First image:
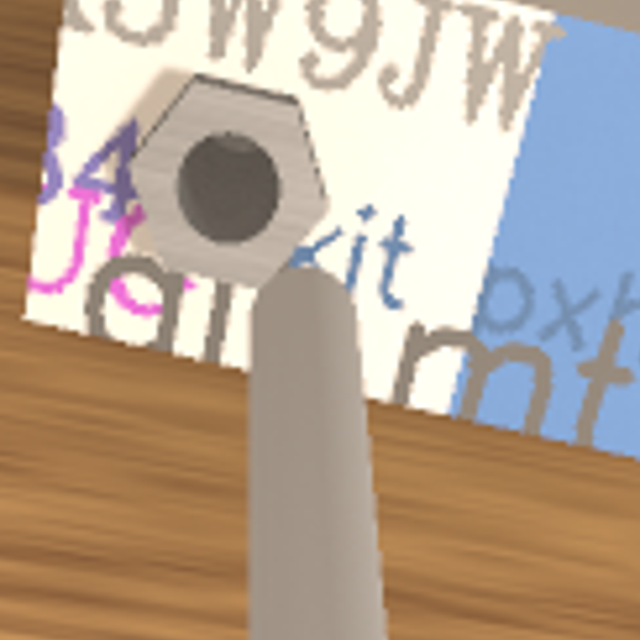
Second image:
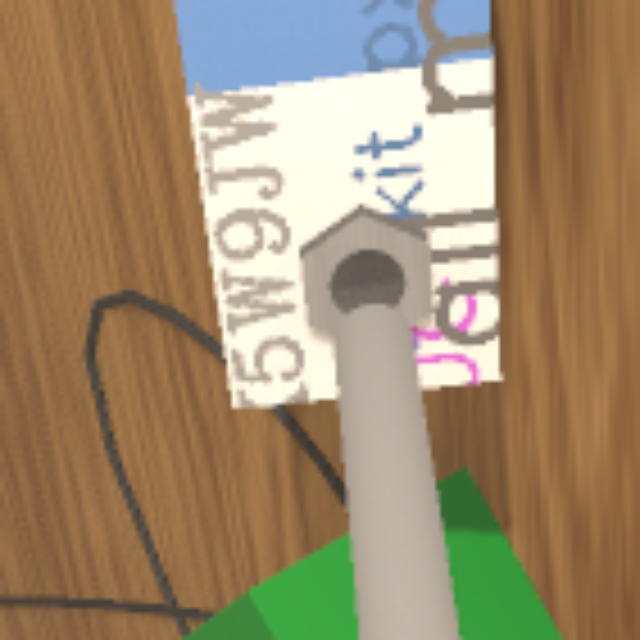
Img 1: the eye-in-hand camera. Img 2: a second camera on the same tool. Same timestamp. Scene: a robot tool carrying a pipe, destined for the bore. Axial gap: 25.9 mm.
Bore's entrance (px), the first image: (228, 189)
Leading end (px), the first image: (303, 322)
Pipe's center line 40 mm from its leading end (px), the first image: (315, 575)
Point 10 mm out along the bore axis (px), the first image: (221, 229)
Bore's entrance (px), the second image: (367, 285)
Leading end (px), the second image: (373, 341)
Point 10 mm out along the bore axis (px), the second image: (371, 328)
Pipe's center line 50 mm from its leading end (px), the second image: (406, 613)
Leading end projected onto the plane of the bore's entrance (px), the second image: (364, 225)
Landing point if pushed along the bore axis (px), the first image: (312, 210)
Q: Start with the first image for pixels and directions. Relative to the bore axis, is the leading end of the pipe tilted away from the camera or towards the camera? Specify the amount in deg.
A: Towards, 1.5°
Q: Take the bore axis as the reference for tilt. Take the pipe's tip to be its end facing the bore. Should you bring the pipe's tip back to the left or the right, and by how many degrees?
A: The right, 2.9°
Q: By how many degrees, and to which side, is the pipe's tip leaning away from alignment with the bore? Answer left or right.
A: 2.9 degrees, left
